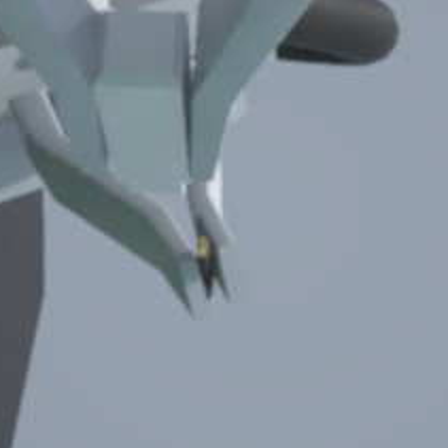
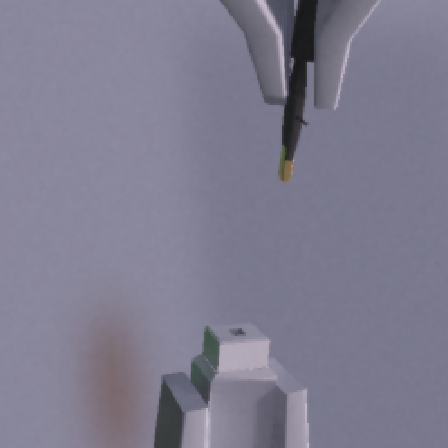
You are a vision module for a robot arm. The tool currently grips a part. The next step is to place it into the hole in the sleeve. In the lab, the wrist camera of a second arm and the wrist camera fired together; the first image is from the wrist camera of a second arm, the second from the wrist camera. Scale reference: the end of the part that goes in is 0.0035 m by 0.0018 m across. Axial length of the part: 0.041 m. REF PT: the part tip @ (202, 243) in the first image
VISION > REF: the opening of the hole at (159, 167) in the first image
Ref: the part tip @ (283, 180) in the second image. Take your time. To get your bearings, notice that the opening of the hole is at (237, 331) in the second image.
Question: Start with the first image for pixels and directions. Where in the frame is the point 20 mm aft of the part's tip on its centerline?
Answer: (204, 264)
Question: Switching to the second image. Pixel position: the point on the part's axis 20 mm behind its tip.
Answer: (298, 80)
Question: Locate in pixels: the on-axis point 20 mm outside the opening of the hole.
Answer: (246, 226)
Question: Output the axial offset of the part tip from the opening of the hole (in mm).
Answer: 29 mm
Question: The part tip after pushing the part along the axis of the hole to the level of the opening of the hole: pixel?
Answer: (270, 327)
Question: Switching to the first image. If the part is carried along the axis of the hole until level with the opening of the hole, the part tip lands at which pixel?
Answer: (197, 173)
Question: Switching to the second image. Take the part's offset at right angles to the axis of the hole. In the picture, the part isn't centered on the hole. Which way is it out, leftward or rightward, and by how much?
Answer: Rightward, 6 mm
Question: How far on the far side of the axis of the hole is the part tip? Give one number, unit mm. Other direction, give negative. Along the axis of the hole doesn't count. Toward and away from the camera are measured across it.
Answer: 3
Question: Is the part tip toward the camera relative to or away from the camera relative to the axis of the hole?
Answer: away
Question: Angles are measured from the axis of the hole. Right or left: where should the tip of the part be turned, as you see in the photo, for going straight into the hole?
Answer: right
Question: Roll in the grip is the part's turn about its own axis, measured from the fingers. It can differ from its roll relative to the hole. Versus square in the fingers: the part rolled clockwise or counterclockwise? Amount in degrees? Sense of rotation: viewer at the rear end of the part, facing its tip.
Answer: Can't tell exactly from this view: probably between 1° counterclockwise and 30° counterclockwise. A closer look or another angle would help.
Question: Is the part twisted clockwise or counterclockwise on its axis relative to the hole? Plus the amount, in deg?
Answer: Can't tell exactly from this view: somewhere between 31° clockwise and 2° clockwise. A closer look or another angle would help.
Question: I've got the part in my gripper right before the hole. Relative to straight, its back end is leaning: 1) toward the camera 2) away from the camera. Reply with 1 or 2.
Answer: 1
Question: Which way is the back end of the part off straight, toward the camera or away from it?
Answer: Toward the camera, by 11°.
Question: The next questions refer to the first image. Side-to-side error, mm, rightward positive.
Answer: 7 mm
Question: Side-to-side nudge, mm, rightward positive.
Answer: -7 mm
